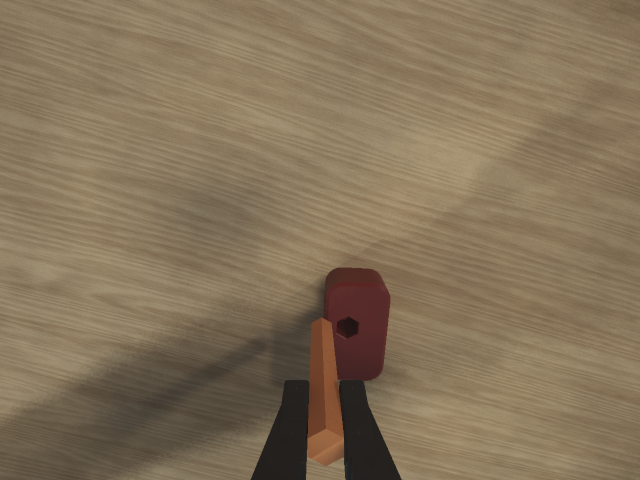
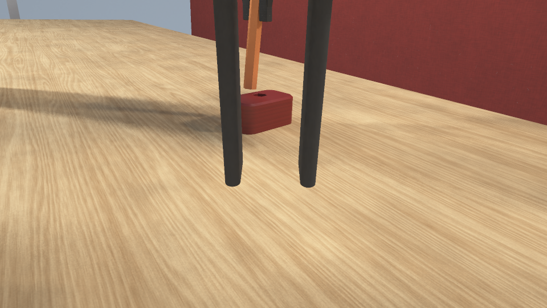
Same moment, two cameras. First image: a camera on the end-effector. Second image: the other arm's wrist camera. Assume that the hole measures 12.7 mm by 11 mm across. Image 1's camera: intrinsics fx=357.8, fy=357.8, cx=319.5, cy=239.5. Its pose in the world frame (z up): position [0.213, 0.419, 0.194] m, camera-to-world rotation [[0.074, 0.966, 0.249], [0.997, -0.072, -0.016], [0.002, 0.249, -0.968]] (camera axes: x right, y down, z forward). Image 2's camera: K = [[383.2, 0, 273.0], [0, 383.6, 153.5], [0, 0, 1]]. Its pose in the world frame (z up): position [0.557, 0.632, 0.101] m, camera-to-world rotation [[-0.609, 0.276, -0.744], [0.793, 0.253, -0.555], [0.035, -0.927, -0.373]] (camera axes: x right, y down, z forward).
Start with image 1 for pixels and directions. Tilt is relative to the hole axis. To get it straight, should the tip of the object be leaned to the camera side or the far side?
Lean it 5.1° to the camera side.
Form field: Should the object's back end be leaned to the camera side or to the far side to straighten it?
The back end should be leaned 5.1° to the far side.
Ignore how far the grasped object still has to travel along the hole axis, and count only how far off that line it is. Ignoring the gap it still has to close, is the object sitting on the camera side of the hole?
Yes
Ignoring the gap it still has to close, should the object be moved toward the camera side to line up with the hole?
No
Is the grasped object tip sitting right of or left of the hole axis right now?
left
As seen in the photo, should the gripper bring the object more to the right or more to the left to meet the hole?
It should bring it more to the right.
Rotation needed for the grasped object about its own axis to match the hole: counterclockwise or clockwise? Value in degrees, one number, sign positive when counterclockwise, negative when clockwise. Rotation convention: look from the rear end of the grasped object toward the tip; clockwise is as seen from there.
-2.9
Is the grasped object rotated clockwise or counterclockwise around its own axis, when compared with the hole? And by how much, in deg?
counterclockwise, 2.9 degrees
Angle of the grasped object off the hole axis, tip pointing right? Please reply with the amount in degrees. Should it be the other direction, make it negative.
-0.9
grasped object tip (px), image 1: [321, 328]
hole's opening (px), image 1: [347, 328]
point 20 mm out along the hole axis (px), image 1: [350, 349]
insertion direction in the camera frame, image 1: [0.00, -0.25, 0.97]
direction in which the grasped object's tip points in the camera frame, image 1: [-0.01, -0.16, 0.99]
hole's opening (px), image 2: [259, 94]
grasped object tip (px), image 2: [249, 88]
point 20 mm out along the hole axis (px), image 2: [260, 71]
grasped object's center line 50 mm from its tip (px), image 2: [254, 29]
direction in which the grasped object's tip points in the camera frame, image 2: [-0.10, 0.94, 0.31]
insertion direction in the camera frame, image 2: [-0.04, 0.93, 0.37]
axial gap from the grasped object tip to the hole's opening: 2.9 mm
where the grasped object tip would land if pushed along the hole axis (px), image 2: [249, 91]
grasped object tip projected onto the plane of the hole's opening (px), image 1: [321, 325]
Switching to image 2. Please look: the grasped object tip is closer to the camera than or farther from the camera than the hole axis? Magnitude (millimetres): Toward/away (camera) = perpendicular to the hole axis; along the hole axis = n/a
farther, 10.5 mm
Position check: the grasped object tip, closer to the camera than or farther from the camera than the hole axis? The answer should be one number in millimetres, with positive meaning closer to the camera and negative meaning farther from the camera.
-10.5
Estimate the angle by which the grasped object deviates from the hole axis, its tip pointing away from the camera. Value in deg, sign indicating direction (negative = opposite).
-3.4
